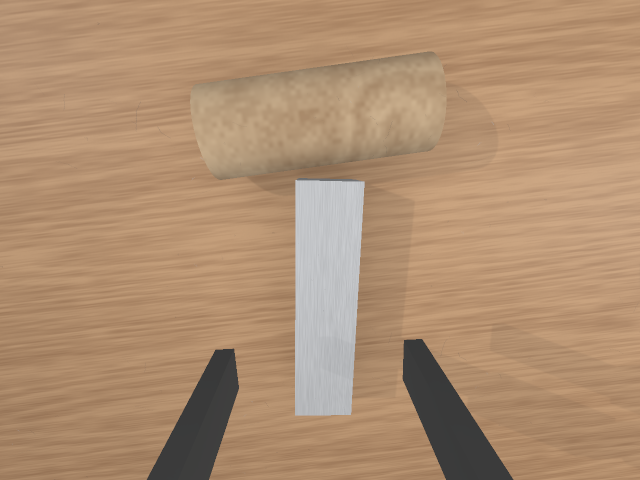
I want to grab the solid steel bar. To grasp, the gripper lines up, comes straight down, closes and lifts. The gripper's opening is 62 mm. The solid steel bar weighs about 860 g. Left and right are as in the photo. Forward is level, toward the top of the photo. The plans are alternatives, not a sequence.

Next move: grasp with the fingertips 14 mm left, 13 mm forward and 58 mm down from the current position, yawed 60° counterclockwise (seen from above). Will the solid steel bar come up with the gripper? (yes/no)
no

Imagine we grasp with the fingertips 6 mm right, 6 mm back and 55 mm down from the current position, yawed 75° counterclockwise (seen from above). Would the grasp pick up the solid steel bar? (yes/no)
no

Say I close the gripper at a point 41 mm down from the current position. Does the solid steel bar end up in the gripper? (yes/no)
yes
